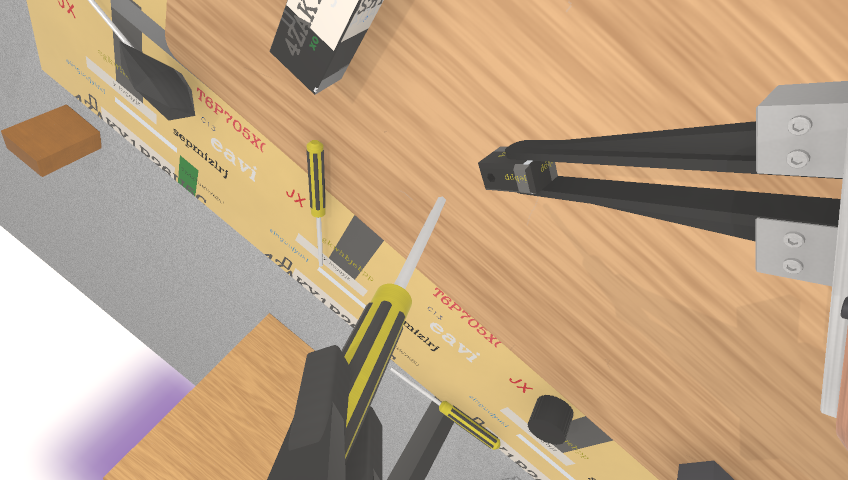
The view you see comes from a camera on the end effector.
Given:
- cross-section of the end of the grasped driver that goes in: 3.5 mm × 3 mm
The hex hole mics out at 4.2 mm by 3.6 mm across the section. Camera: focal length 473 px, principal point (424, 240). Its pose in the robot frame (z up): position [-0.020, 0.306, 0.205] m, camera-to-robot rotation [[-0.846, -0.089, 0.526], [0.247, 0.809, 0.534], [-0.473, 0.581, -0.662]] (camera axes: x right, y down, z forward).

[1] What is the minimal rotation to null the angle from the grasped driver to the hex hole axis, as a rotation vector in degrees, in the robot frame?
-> [-2, 29, 1]
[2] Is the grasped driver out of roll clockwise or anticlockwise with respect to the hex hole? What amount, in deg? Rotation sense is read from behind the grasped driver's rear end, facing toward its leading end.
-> Can't tell exactly from this view: somewhere between 15.0 degrees clockwise and 24.0 degrees anticlockwise. A closer look or another angle would help.
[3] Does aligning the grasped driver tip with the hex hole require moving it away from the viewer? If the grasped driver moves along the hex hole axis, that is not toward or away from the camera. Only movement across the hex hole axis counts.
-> no
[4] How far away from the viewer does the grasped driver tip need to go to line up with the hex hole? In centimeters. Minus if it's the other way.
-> -0.45
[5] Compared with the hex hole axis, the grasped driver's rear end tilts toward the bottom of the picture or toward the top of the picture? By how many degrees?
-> 14.5 degrees down
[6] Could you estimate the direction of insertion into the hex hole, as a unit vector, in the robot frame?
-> [-0.25, 0.01, -0.97]
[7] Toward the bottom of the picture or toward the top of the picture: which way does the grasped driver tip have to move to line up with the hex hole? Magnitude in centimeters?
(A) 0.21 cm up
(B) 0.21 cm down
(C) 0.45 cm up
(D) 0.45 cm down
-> D
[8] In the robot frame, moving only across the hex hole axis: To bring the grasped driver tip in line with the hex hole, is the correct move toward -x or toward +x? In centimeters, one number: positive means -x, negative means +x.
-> 0.61
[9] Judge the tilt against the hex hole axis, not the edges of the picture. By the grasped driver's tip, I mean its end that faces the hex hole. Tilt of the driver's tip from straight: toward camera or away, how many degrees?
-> Away, 25.7°
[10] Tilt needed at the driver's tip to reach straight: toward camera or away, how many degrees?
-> Toward, 25.7°
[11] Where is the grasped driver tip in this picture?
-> (441, 200)
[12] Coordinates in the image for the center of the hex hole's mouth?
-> (491, 177)
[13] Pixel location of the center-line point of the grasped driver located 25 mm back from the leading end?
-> (423, 236)
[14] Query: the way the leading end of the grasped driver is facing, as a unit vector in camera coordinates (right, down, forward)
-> [0.26, -0.54, 0.80]
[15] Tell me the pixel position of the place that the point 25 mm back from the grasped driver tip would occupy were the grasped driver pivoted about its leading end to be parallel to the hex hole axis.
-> (393, 235)
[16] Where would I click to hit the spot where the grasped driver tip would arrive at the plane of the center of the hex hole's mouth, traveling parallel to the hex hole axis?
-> (477, 173)
